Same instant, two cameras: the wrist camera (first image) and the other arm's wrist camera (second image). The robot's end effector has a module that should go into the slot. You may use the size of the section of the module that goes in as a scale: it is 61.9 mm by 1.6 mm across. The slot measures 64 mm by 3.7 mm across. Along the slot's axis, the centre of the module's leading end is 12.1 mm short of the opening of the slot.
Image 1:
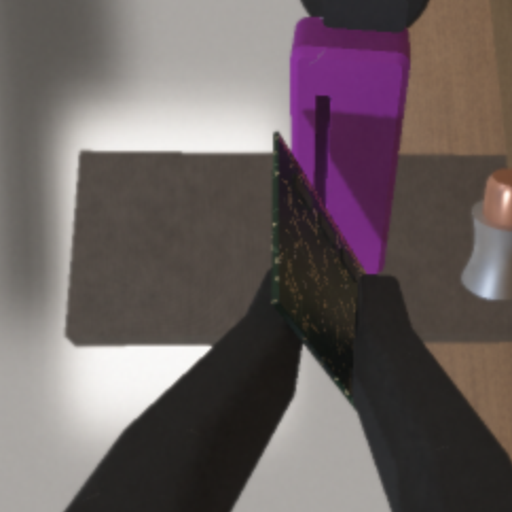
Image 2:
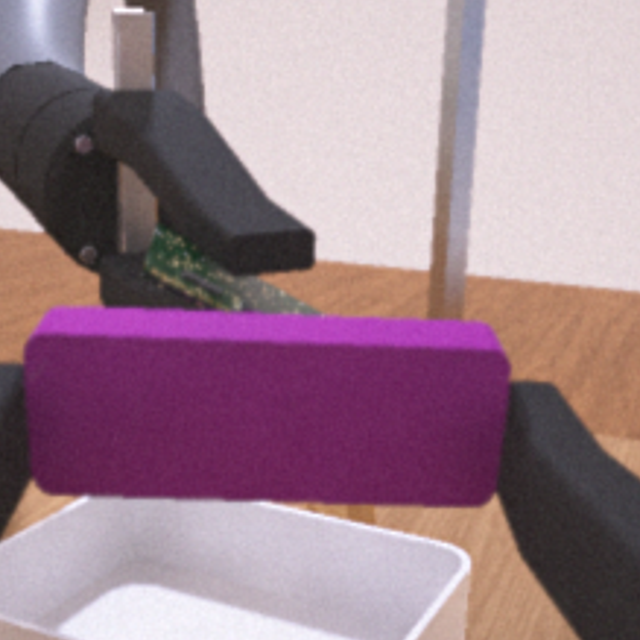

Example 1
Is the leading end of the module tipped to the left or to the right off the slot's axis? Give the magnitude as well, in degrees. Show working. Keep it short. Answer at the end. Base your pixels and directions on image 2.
Leading end at [285, 348]
50 mm back along its center line: [269, 295]
If it were straight, that would be at [287, 273]
The difference has a component of 17.5 px to the left
At about 4.14 px/mm, that's 17.5 / 4.14 = 4.2 mm
Its tail end leans asin(4.2 / 50) = 5° that way, so its leading end points to the right
Final answer: 5 deg right
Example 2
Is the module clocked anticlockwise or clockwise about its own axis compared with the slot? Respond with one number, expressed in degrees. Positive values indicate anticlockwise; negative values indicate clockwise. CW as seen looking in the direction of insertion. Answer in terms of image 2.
28
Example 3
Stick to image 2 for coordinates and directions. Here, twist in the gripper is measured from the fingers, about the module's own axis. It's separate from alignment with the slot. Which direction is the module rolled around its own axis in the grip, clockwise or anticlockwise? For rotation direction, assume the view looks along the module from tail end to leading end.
Anticlockwise
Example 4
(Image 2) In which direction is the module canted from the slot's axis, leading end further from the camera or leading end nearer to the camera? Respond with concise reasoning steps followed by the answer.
Leading end at [285, 348]
50 mm back along its center line: [269, 295]
If it were straight, that would be at [287, 273]
The difference has a component of 21.0 px further from the camera
At about 3.98 px/mm, that's 21.0 / 3.98 = 5.3 mm
Its tail end leans asin(5.3 / 50) = 6° that way, so its leading end points nearer to the camera
Final answer: Nearer
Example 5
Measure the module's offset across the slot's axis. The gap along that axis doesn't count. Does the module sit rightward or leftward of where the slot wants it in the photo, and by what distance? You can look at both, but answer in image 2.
Leftward, 1.2 mm
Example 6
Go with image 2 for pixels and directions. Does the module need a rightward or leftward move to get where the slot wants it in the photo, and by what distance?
Rightward, 1.2 mm
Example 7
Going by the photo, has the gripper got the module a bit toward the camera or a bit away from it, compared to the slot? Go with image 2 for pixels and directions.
A bit away from the camera, 2.9 mm.
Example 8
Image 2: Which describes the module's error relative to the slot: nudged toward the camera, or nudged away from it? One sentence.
It's nudged away from the camera.
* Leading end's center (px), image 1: [328, 215]
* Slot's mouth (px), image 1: [320, 189]
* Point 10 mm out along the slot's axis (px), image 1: [318, 213]
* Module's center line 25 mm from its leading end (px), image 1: [332, 276]
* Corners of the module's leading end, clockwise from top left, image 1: [274, 135], [280, 132], [372, 282], [367, 284]
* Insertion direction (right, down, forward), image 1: [0.04, -0.76, 0.65]
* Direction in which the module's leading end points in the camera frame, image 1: [-0.07, -0.71, 0.70]
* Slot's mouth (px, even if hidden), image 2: [291, 357]
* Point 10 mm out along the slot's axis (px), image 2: [291, 338]
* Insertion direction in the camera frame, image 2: [0.03, 0.40, -0.92]
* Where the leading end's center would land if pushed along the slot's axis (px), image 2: [284, 371]
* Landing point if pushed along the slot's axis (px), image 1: [330, 187]
